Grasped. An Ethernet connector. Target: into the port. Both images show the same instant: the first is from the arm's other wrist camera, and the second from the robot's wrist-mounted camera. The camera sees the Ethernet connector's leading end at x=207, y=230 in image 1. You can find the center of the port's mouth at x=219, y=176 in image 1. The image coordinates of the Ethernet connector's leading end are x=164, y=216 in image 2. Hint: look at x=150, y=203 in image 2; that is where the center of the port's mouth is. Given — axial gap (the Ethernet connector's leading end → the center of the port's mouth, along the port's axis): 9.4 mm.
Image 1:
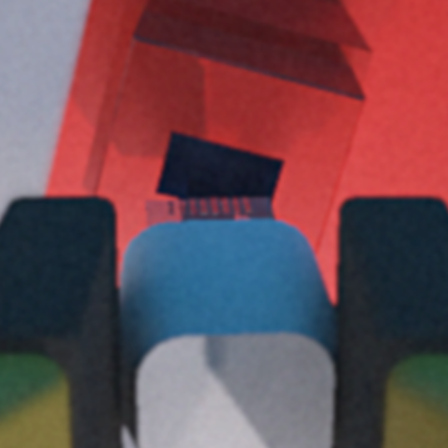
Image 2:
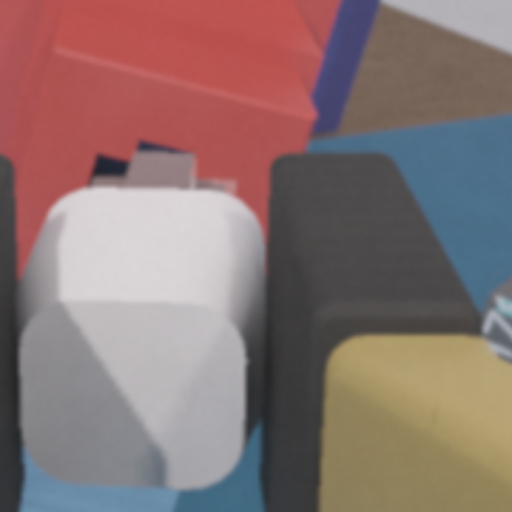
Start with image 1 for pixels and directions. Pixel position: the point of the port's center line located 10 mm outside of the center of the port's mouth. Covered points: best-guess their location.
x=219, y=208
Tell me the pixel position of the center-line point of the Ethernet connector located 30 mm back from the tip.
x=232, y=389
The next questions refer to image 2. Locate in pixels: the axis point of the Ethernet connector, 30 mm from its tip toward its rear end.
x=136, y=371
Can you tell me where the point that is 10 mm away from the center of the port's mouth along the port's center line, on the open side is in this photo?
x=151, y=245
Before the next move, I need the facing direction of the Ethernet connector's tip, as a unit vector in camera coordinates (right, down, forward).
[0.07, -0.29, 0.96]
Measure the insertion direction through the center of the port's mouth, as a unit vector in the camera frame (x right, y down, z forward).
[0.00, -0.32, 0.95]
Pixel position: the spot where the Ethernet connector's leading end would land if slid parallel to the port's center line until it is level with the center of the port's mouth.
x=162, y=178
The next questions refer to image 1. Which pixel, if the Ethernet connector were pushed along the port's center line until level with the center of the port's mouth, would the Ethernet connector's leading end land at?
x=209, y=199
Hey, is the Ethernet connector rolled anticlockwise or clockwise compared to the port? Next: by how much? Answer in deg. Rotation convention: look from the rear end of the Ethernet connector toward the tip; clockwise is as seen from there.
Anticlockwise, 15 deg
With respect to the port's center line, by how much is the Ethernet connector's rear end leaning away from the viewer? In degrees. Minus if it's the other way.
2
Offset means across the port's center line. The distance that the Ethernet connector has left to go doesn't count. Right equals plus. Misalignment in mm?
-1.0 mm
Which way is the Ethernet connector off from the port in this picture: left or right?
left
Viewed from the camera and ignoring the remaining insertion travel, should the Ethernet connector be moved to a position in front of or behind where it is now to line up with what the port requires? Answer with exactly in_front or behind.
in_front
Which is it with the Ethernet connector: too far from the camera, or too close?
Too far from the camera, 2.5 mm.
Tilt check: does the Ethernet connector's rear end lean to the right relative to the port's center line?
Yes
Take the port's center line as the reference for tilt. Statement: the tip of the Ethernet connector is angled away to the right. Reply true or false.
false
